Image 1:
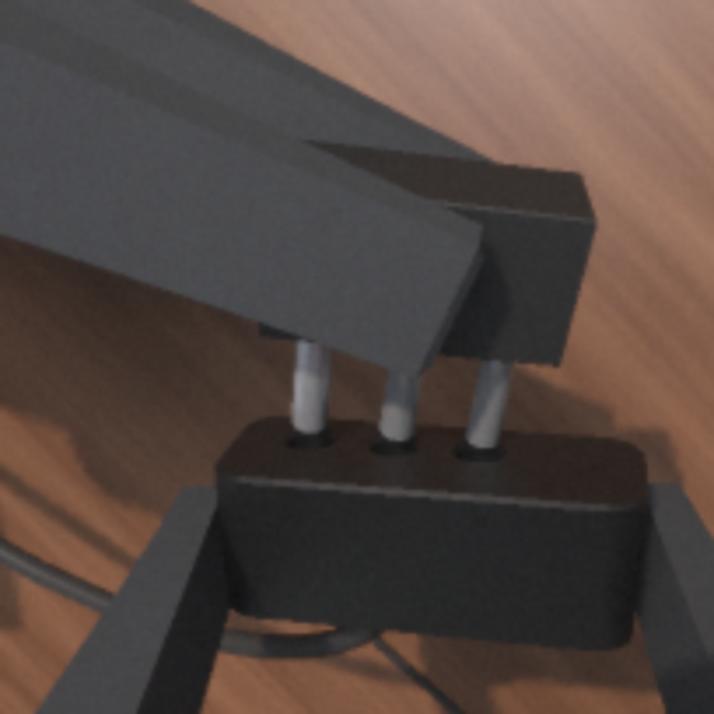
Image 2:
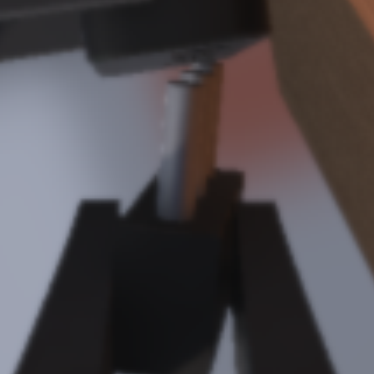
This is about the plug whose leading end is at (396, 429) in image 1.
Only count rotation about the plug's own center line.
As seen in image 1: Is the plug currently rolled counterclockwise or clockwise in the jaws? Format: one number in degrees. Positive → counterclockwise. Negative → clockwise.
8
